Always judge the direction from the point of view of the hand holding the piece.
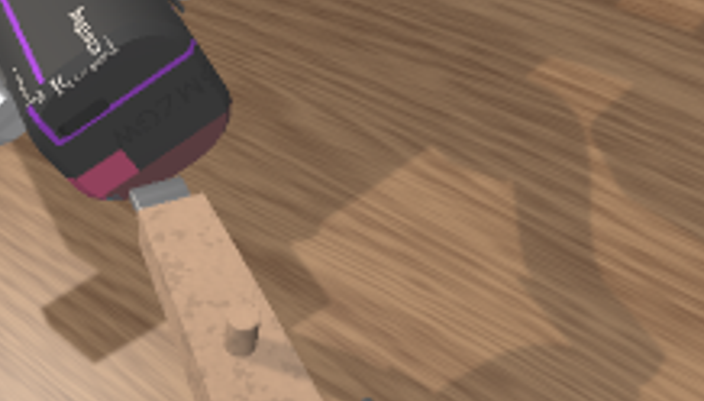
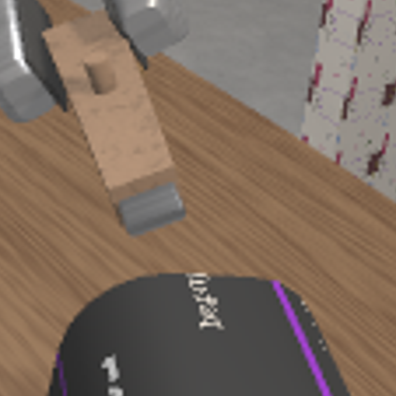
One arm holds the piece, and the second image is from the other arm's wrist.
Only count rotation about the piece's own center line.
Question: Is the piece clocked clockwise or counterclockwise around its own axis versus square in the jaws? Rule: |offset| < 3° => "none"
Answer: Counterclockwise
